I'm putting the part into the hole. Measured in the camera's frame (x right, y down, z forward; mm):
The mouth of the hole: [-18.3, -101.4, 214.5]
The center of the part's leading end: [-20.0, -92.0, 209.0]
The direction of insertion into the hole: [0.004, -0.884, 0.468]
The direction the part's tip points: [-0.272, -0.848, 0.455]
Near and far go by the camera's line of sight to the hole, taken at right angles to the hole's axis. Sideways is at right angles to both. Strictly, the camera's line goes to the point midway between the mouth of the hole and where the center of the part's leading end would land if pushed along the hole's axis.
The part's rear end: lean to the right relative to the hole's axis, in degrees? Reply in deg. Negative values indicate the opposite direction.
16
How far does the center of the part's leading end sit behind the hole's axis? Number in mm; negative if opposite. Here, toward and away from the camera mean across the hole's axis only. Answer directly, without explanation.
-0.3
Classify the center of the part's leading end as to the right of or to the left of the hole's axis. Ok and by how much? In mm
left, 1.7 mm
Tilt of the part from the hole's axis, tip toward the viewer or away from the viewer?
away
